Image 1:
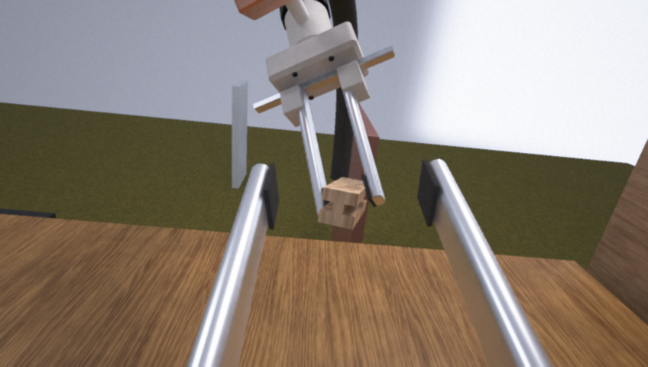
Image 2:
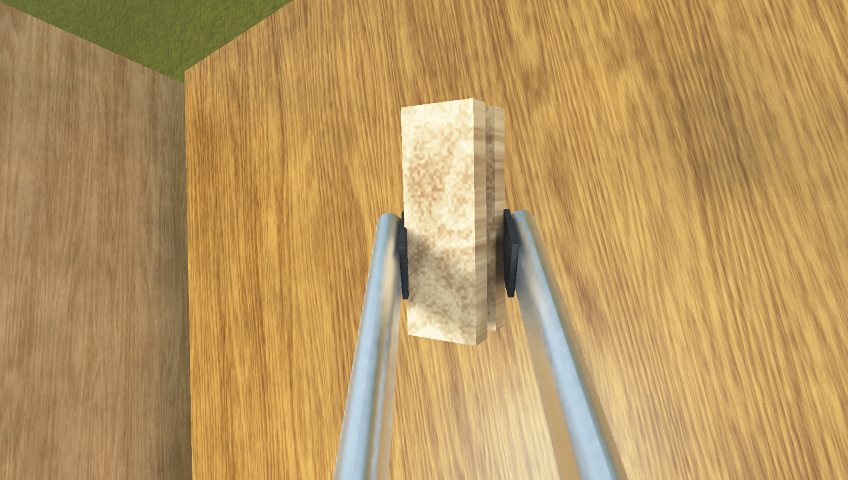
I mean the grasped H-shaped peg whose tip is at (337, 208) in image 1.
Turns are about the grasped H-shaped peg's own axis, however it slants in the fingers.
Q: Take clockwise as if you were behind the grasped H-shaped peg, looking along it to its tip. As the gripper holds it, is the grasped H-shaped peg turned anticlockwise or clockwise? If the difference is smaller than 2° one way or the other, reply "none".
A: Anticlockwise

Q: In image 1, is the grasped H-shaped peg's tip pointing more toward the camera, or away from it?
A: Toward
